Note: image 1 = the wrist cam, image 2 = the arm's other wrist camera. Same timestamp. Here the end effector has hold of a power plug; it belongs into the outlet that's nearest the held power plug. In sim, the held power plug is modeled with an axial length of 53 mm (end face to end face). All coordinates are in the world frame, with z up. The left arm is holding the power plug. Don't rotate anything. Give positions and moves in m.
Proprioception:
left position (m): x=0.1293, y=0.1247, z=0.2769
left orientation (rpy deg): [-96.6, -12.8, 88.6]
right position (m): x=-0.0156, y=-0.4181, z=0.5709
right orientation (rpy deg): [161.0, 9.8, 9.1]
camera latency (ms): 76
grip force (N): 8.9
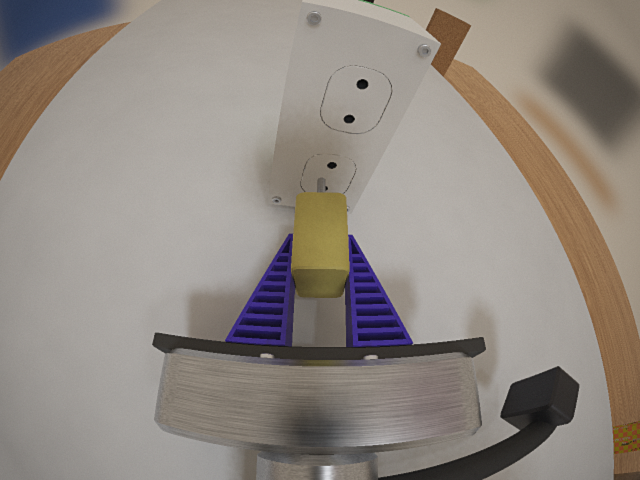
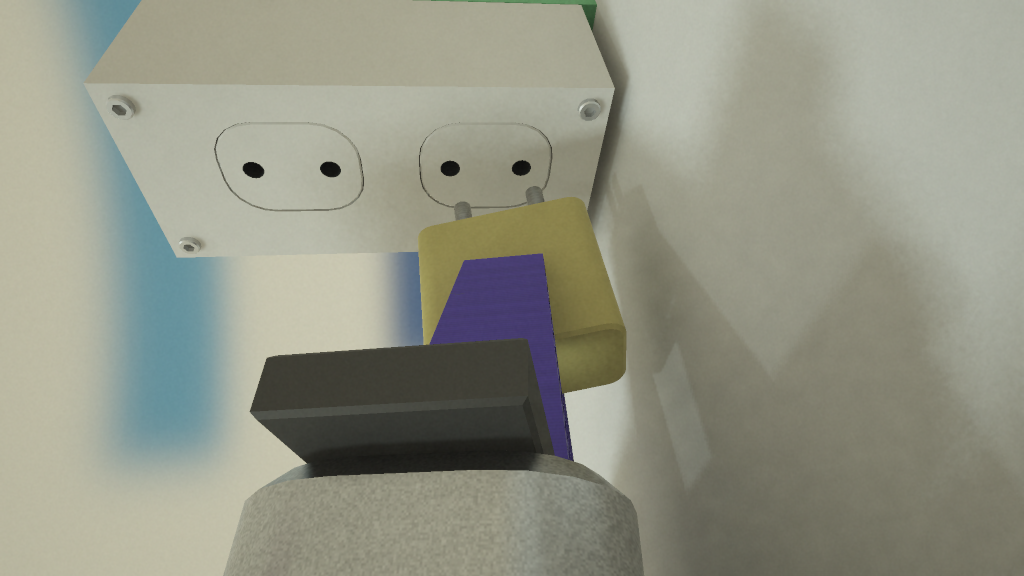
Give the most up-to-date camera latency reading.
76 ms
